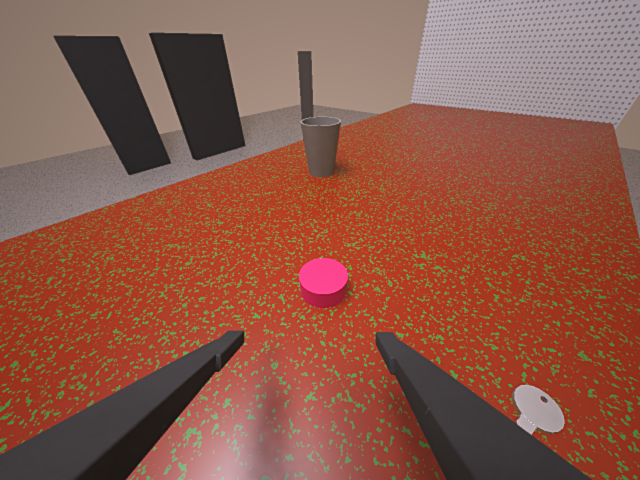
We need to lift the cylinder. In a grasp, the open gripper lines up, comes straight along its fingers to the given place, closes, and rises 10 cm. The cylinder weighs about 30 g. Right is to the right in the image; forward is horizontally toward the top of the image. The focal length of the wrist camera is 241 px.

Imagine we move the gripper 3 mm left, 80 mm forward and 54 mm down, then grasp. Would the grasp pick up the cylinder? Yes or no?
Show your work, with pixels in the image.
Open fingertips: (274, 288) and (350, 289)
Their height above the table: 10 mm
Way in: clear.
The fingers overlap it by 17 mm from their tips.
Width at the pads: 42 mm
Once gripped, the pads press on it about 25° from head-on.
Weight: about 30 g
Center of mass: (323, 281)
The pads can hold that.
Answer: Yes

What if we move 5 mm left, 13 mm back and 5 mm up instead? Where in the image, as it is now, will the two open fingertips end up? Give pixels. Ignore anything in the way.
(225, 355) and (370, 357)

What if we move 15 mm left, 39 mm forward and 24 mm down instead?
(244, 305) and (340, 306)

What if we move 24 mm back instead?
(232, 384) and (384, 387)

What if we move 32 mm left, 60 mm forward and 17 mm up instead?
(215, 245) and (317, 245)

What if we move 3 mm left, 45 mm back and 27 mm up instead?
(187, 416) and (401, 421)

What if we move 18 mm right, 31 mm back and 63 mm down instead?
(284, 439) and (402, 442)

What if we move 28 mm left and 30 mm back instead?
(169, 398) and (325, 401)

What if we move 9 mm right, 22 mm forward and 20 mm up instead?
(263, 282) and (389, 282)
